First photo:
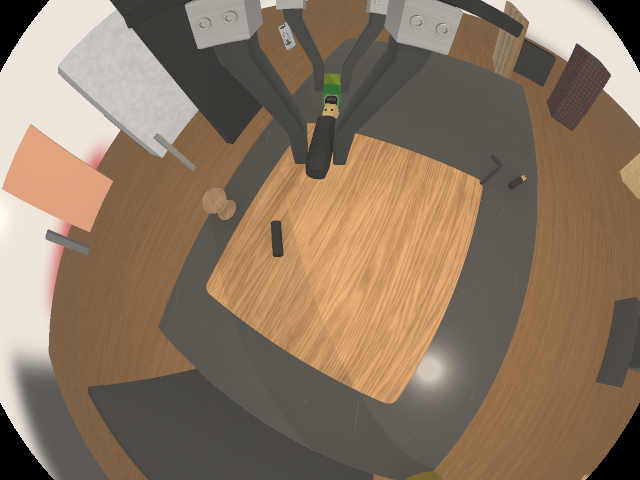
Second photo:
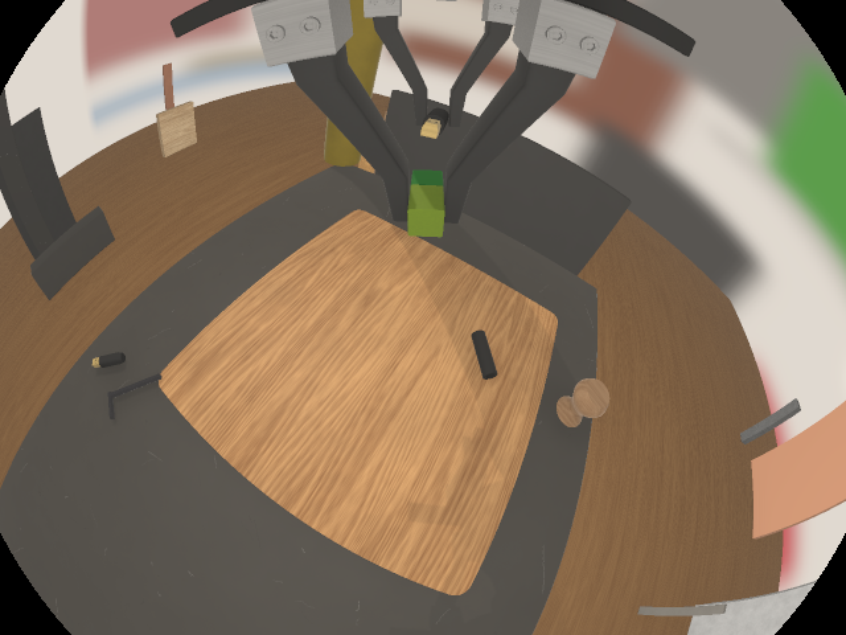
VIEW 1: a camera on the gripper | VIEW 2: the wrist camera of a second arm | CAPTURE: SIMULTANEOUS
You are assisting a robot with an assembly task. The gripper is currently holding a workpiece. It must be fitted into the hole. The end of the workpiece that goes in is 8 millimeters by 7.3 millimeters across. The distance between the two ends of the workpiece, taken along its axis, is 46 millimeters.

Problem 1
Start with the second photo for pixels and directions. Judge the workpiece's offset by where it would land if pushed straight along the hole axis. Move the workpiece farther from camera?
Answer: Yes
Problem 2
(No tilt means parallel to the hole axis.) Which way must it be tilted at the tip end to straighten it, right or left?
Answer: right
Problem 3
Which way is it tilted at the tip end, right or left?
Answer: left
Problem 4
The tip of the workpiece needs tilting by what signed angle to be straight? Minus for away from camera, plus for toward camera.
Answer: -6.0°
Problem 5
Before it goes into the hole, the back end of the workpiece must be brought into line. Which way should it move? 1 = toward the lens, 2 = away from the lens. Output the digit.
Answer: 1
